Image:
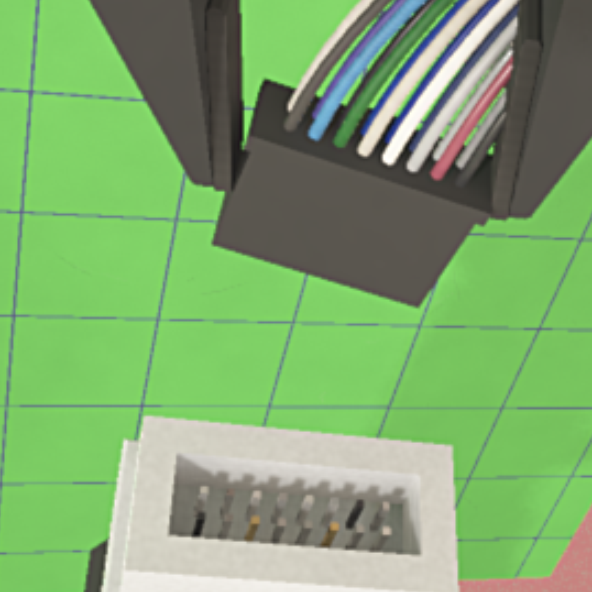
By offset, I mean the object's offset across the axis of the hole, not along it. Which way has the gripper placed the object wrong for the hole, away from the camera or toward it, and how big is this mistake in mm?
Away from the camera, 26.7 mm.
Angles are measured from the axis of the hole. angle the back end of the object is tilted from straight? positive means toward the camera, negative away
-4°
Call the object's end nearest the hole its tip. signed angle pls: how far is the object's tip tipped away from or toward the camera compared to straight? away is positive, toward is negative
-4°
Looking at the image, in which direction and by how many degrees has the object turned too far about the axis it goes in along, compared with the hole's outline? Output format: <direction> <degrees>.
clockwise 7
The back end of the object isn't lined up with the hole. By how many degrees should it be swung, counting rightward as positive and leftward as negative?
-6°
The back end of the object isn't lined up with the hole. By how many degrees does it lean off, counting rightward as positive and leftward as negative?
+6°
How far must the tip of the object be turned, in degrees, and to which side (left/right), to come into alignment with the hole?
6 degrees, right
